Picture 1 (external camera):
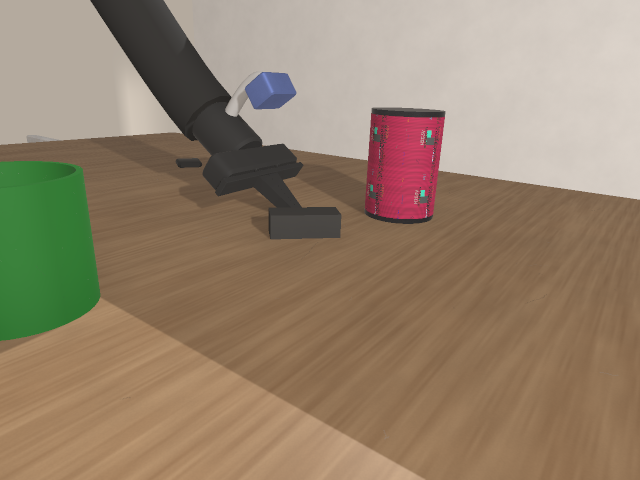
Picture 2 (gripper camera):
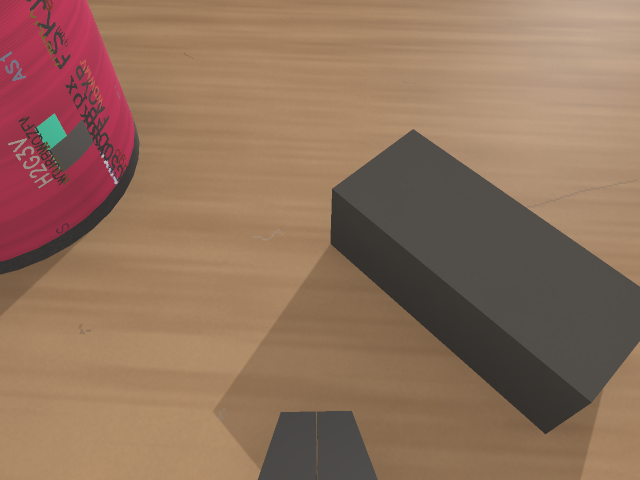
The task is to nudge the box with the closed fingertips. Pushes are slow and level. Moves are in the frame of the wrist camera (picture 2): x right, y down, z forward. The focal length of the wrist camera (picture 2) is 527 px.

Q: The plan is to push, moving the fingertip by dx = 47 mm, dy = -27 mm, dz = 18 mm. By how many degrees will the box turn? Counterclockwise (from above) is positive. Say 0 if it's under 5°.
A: 44

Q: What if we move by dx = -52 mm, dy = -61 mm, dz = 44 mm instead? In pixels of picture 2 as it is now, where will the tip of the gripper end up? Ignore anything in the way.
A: (131, 156)

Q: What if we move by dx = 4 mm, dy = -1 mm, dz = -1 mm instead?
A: (337, 427)
